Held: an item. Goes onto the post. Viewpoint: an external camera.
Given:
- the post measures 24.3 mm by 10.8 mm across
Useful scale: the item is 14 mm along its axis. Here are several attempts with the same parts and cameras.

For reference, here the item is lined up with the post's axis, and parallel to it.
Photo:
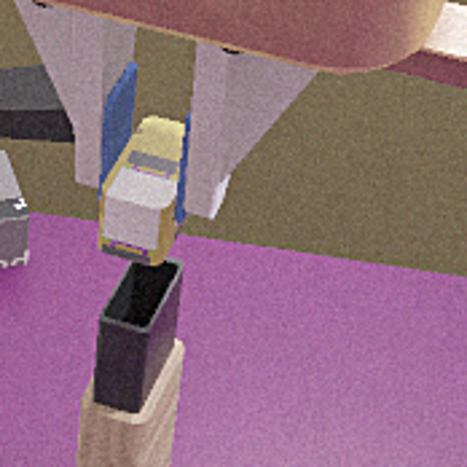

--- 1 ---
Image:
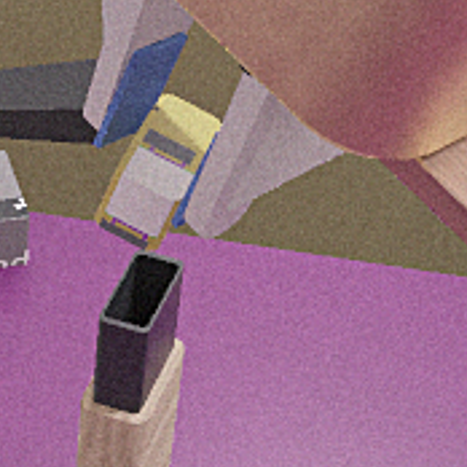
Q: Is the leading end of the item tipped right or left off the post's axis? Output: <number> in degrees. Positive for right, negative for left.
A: -15
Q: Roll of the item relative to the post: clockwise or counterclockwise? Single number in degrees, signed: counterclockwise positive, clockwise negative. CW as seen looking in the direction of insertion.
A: 0
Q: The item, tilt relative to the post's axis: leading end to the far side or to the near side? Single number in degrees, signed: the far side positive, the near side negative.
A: 5
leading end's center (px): (146, 198)
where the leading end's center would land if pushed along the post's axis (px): (135, 301)
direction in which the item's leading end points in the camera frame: [-0.27, 0.56, 0.78]

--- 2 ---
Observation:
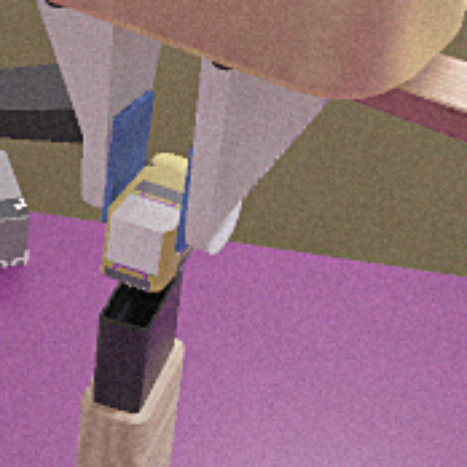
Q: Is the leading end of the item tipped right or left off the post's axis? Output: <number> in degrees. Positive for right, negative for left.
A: -2
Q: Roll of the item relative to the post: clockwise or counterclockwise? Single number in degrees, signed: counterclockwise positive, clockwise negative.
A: -5
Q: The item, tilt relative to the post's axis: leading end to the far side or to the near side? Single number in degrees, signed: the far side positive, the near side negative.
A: -6
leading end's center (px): (154, 251)
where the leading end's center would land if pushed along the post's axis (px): (151, 284)
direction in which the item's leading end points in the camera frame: [-0.06, 0.74, 0.67]

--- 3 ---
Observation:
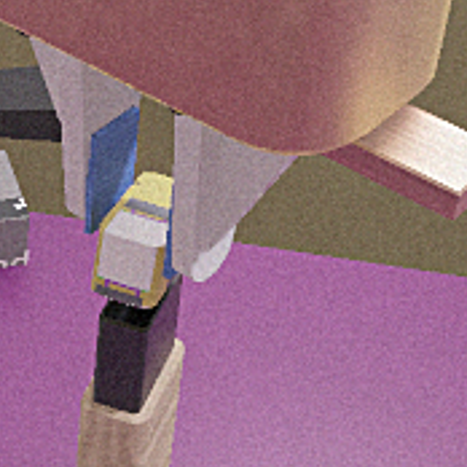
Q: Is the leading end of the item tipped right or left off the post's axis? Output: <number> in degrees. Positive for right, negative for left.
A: -4
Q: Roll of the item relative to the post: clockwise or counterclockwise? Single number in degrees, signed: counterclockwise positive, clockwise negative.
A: -1
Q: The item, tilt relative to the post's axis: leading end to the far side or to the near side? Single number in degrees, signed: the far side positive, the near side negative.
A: -9
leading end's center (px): (142, 270)
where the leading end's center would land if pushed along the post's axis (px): (138, 299)
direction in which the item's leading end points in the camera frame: [-0.10, 0.77, 0.63]

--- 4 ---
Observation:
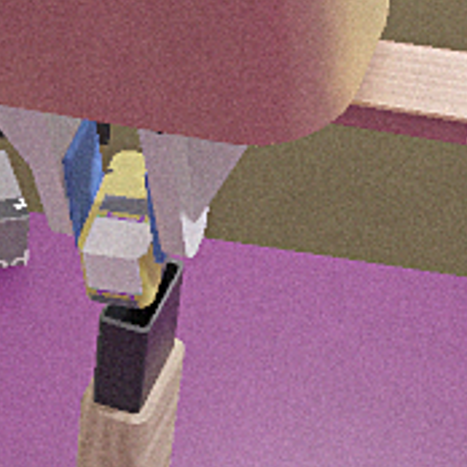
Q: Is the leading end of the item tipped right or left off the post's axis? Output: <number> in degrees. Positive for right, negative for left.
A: 9
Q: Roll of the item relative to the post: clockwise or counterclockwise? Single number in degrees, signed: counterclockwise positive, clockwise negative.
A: 3
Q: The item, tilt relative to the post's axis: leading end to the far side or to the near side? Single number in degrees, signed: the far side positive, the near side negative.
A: 8
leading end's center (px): (135, 254)
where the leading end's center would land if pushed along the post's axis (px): (130, 308)
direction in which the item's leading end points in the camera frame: [0.15, 0.57, 0.81]

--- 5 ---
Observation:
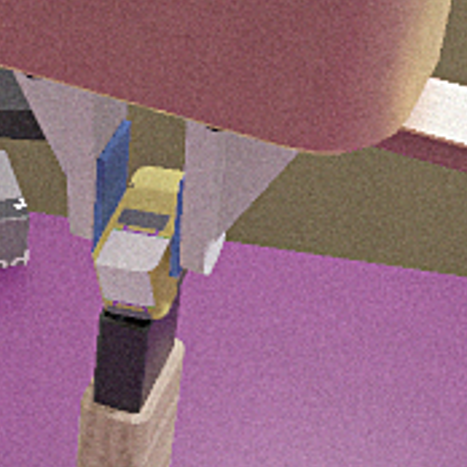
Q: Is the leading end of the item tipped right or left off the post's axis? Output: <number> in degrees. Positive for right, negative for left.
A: 12
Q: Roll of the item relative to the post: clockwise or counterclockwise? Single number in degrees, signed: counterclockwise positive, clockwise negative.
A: -2
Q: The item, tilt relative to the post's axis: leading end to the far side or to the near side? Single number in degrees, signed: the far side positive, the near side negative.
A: 7
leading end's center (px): (155, 267)
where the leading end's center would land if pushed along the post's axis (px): (152, 292)
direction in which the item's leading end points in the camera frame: [0.21, 0.58, 0.79]

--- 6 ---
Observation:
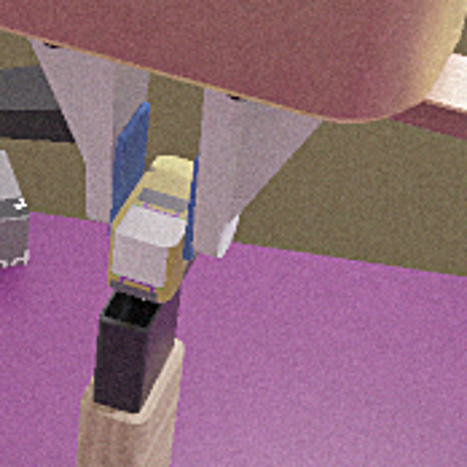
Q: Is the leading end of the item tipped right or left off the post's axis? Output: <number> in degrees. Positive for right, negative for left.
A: 0
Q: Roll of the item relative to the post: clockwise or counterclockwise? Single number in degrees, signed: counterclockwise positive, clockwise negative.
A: -3
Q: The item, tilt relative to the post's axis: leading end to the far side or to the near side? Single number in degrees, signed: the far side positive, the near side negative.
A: 0
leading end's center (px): (160, 256)
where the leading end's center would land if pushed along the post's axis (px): (155, 295)
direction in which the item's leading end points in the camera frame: [-0.02, 0.67, 0.74]

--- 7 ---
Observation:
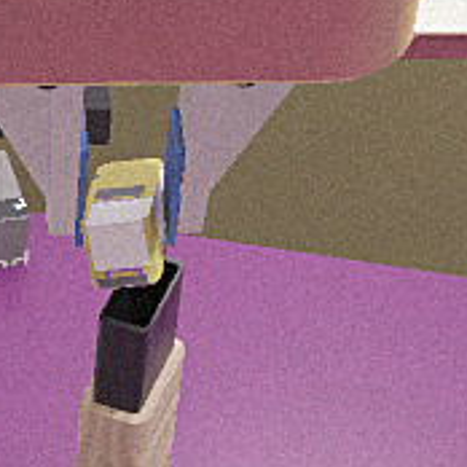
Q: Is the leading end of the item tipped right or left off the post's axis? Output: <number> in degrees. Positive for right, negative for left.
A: 15
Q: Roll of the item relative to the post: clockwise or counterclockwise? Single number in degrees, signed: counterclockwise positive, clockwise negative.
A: 13
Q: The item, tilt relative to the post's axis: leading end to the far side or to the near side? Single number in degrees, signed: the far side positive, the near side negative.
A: -12
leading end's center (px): (133, 254)
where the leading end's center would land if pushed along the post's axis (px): (130, 287)
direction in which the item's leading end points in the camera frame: [0.21, 0.81, 0.55]
